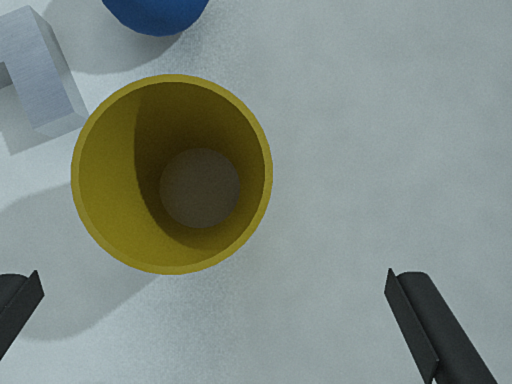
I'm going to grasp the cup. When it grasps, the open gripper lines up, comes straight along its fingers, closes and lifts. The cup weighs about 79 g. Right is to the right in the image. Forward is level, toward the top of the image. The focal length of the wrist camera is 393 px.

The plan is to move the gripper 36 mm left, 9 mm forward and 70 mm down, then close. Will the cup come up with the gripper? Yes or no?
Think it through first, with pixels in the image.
Open fingertips: (44, 237) and (259, 236)
Their height above the table: 79 mm
Way in: clear.
The fingers overlap it by 24 mm from their tips.
They meet a corner or a slope.
That's too steep for friction to hold.
Answer: No
